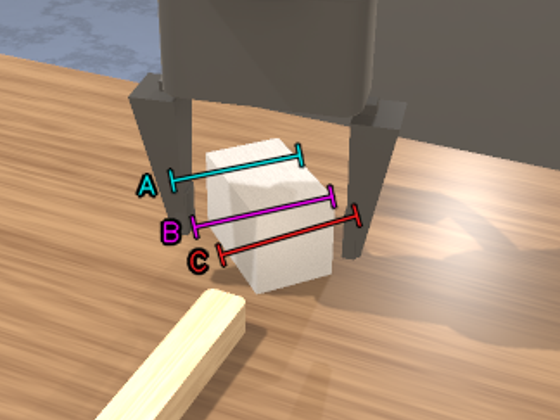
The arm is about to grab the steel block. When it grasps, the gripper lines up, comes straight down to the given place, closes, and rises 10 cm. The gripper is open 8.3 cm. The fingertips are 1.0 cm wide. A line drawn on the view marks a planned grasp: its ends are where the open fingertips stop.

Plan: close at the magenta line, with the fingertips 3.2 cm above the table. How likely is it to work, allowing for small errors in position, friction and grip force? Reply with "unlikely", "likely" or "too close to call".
likely
